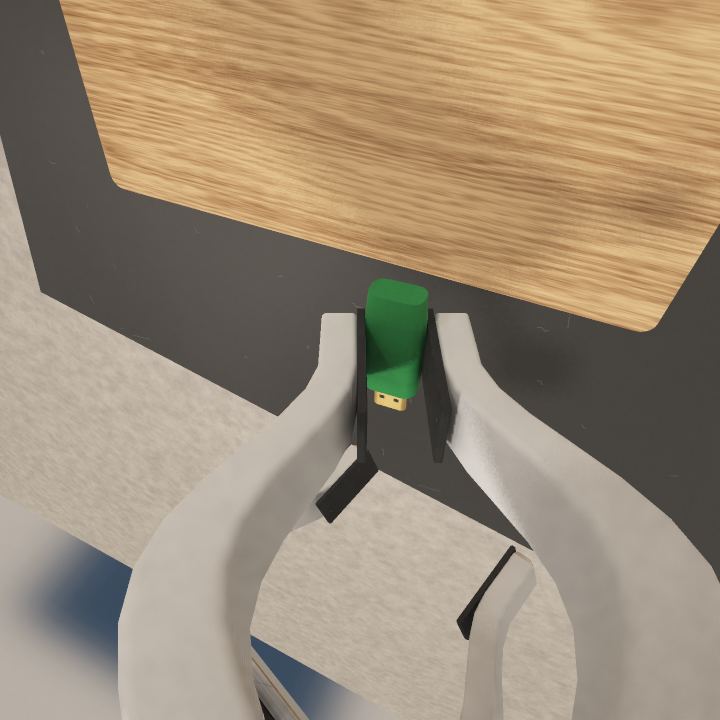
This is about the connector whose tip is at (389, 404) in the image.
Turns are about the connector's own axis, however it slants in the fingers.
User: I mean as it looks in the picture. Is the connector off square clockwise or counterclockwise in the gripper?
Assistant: clockwise
